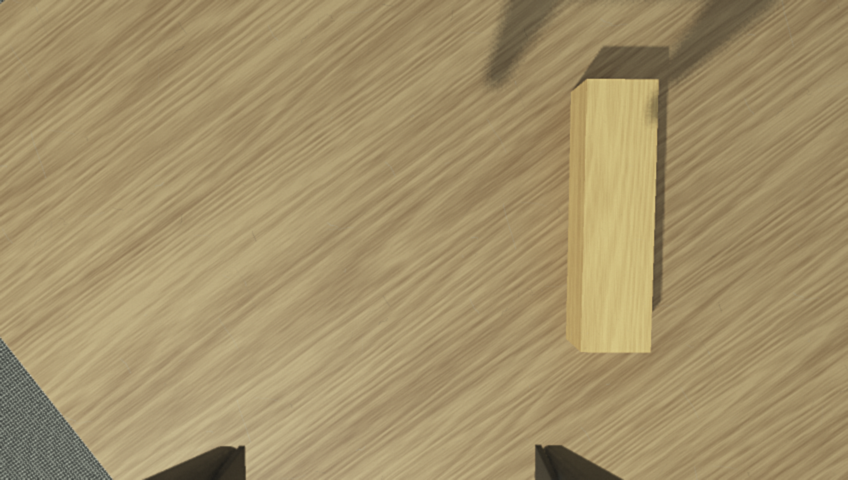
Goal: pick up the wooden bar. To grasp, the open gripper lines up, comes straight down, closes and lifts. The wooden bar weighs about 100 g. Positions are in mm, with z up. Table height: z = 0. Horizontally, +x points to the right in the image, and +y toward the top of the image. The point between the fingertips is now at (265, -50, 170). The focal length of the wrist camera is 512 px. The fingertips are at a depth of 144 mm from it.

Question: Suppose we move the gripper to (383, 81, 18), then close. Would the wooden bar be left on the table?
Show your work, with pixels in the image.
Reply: Open fingertips: (545, 103) and (689, 102)
Their height above the table: 18 mm
Way in: clear.
The fingers overlap it by 13 mm from their tips.
Width at the pads: 37 mm
Once gripped, the pads press on it head-on.
Weight: about 100 g
Center of mass: (609, 217), 65 mm horizontally from the middle of where it's gripped
The pads can hold that.
Answer: No
